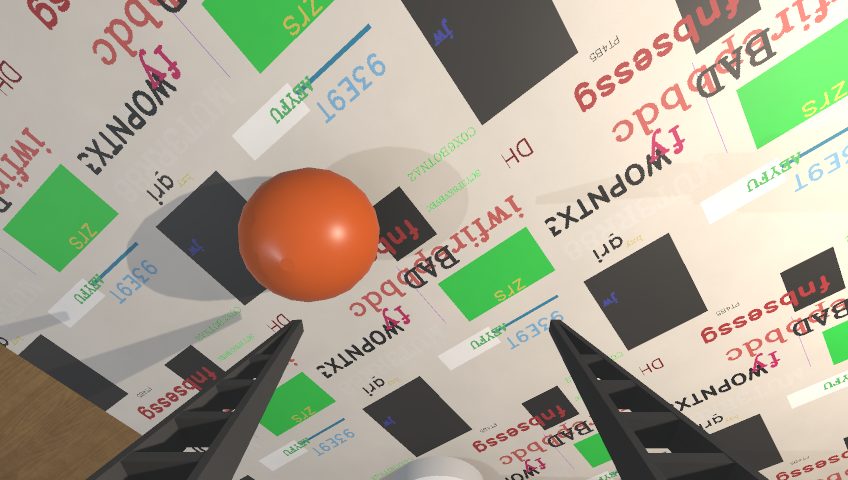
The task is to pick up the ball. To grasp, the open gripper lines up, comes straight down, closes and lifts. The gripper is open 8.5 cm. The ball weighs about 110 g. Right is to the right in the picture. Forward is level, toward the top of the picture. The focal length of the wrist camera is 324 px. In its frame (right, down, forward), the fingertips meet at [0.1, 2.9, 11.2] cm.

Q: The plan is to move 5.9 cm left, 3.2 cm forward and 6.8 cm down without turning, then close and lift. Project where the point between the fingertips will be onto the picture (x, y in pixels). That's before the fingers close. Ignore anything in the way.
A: [309, 186]

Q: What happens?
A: It slips out as the fingers close.

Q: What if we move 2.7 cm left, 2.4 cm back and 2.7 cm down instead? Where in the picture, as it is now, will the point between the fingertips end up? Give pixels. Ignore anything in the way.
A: [366, 330]
